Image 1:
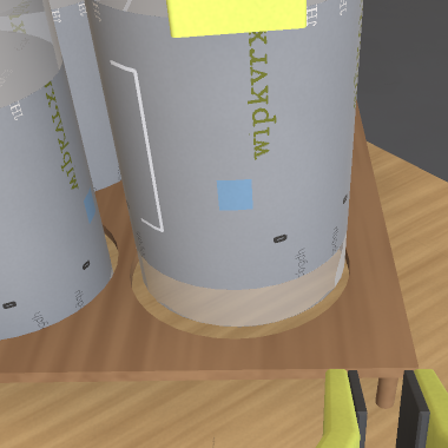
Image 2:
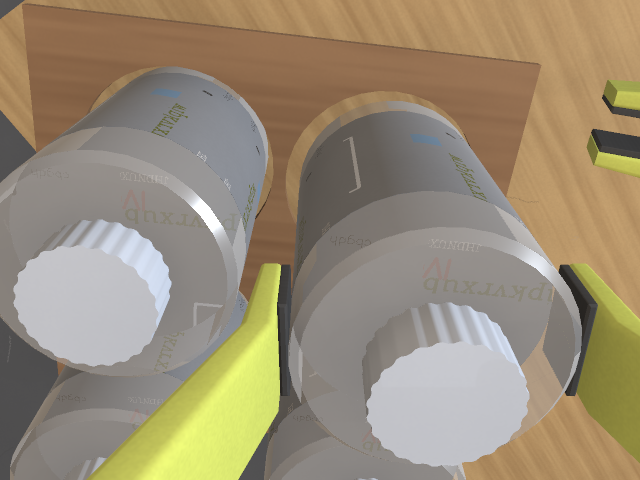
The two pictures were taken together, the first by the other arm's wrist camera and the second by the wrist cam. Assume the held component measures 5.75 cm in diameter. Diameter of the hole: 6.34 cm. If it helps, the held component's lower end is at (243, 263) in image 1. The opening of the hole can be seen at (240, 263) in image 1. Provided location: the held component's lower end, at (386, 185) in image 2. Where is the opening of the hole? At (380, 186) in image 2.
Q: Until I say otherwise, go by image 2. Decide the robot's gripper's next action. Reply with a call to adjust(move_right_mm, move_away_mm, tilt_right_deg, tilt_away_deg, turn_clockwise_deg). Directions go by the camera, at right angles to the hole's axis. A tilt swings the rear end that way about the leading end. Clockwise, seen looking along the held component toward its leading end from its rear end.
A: adjust(-2.0, 0.3, 0, -1, 0)
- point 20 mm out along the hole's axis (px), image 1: (236, 203)
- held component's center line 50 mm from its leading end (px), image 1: (231, 90)
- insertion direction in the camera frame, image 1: [0.02, 0.72, 0.70]
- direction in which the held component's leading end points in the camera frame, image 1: [0.03, 0.71, 0.70]
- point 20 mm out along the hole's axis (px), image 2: (386, 210)
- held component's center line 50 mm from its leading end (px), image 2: (406, 258)
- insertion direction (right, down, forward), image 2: [0.00, -0.45, 0.90]
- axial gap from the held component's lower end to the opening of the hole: 1.3 mm
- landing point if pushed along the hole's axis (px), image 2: (386, 184)
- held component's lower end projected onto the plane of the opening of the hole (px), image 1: (243, 266)
